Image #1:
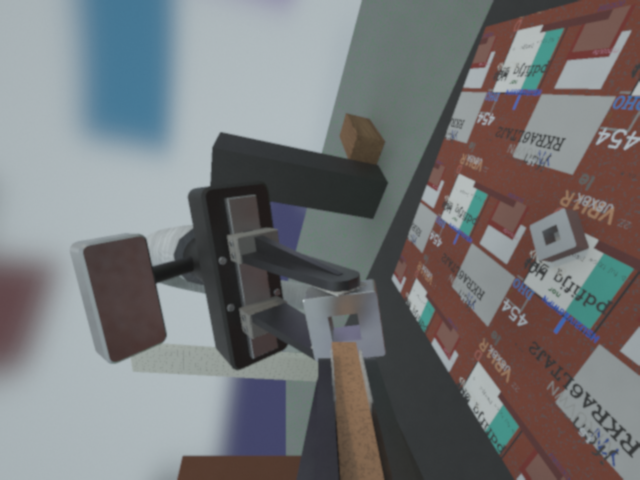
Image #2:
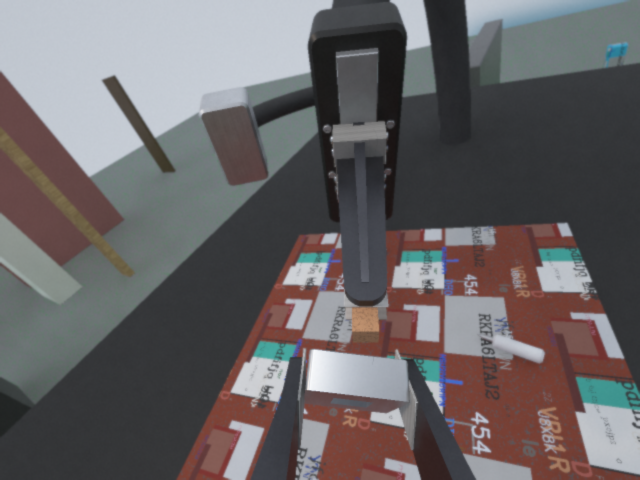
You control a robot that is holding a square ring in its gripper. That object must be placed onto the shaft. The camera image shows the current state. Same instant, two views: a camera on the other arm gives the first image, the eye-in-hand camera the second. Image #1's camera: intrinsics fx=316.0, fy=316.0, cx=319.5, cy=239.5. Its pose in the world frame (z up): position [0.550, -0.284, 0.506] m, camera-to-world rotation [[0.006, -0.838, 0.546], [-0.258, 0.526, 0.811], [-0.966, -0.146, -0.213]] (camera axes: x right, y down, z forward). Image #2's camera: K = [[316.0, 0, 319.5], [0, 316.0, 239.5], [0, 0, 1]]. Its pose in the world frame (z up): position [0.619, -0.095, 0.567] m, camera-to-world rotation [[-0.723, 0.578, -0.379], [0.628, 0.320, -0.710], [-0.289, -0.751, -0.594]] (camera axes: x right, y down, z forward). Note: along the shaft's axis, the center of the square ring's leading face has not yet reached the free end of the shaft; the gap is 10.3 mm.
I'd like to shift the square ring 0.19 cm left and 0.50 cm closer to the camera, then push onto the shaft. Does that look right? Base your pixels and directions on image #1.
Not yet. That move goes the wrong way. Tilt the square ring's back end 6 degrees left and 2 degrees farther from the camera, pivoting on its leading end. Twist it 10 degrees counterclockwise, as seen from its back end. Move the square ring 0.19 cm left and 0.50 cm farther from the camera. Then push it straight on.
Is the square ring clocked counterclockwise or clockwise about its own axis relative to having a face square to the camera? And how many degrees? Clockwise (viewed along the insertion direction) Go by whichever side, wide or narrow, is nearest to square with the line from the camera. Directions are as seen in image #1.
Clockwise, 11 degrees
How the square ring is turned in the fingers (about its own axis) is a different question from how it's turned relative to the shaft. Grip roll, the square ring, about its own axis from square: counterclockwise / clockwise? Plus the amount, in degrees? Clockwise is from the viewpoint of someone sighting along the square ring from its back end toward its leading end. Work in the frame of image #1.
Clockwise, 4 degrees
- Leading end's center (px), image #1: (344,328)
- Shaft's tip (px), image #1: (343,352)
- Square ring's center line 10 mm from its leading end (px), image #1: (345,316)
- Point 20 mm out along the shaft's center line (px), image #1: (340,328)
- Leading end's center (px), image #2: (352,365)
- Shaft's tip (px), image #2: (365,337)
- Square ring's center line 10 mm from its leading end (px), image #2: (351,395)
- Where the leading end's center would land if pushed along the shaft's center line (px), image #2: (352,338)
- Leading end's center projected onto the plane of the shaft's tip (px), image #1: (346,341)
